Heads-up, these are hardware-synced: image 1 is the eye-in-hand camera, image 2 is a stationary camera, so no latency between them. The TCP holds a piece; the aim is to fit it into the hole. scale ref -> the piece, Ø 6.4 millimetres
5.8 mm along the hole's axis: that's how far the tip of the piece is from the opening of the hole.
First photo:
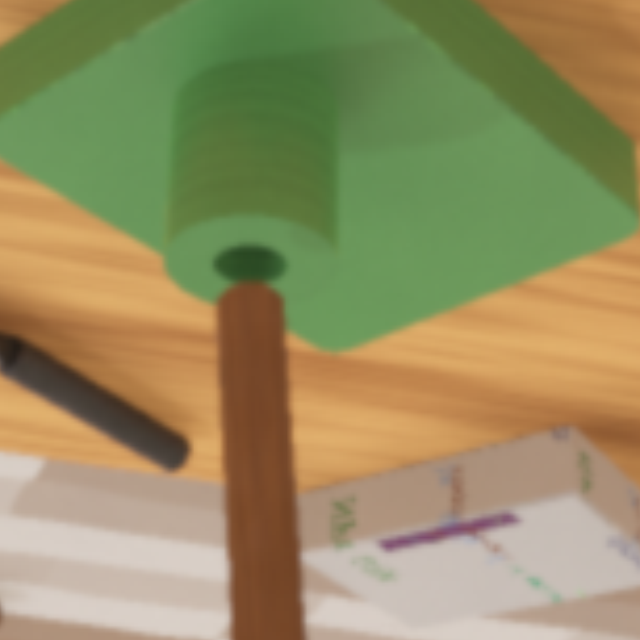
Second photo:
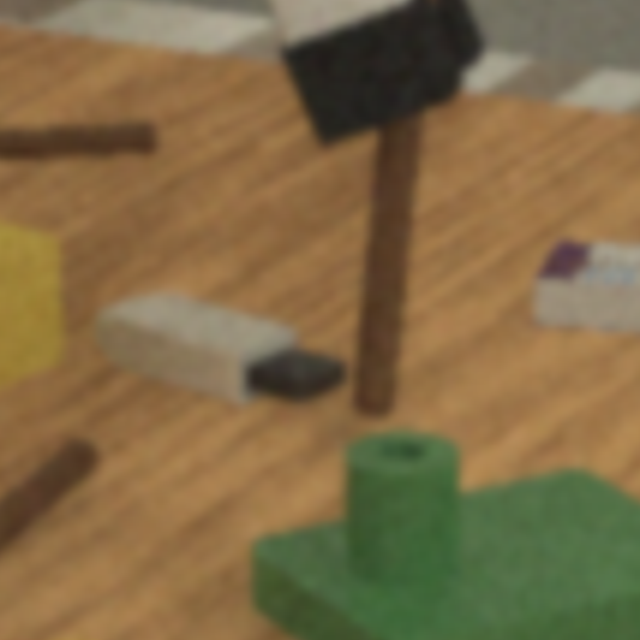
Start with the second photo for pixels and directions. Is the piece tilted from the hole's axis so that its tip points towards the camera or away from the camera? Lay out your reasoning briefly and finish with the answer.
If it were straight, the piece would be seen about 69° from end-on
It's seen about 72° from end-on
Its tail end leans 72 - 69 = 3° away from the camera, so its tip points towards the camera
=> towards
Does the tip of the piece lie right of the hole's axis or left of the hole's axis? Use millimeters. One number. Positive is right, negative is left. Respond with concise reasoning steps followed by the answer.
Tip at [371, 412], hole at [402, 451]
Gap along the axis ≈ 5.8 mm
Pushed straight in, it lands at [372, 449]
Its miss has a component of 29.8 px left
Scale that way ≈ 6.85 px/mm
Offset = 29.8 / 6.85 = 4.4 mm
=> -4.4
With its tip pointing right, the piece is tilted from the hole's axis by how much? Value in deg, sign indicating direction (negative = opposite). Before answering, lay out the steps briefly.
Tip at [371, 412]
30 mm back along its center line: [391, 216]
If it were straight, that would be at [370, 219]
The difference has a component of 20.9 px right
At about 6.98 px/mm, that's 20.9 / 6.98 = 3.0 mm
Its tail end leans asin(3.0 / 30) = 6° that way, so its tip points left
=> -6
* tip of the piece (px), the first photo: [248, 292]
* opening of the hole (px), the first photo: [250, 265]
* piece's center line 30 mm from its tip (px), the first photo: [266, 608]
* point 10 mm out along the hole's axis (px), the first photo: [247, 356]
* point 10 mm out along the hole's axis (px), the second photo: [401, 388]
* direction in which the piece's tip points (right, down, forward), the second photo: [-0.09, 0.95, 0.30]
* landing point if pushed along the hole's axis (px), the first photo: [250, 239]
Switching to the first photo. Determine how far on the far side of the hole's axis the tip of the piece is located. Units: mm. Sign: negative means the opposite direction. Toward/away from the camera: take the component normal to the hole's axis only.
-4.5
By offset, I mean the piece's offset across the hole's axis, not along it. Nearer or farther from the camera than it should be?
nearer
